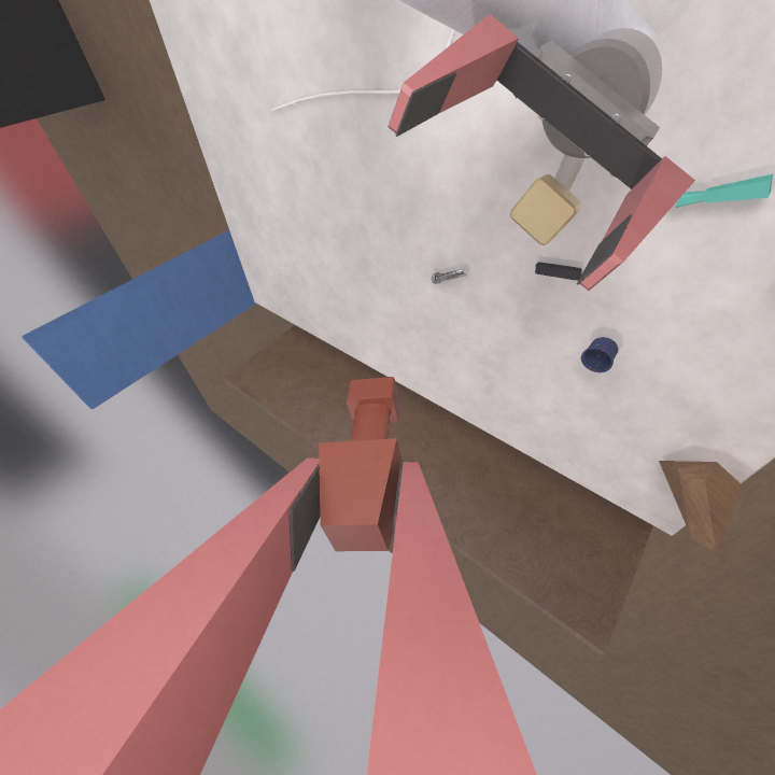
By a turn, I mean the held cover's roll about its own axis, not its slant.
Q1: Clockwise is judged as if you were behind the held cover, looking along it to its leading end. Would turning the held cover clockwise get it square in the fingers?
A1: yes
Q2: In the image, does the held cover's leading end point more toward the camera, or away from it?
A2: away
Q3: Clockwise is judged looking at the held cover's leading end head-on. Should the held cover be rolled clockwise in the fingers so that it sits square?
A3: no
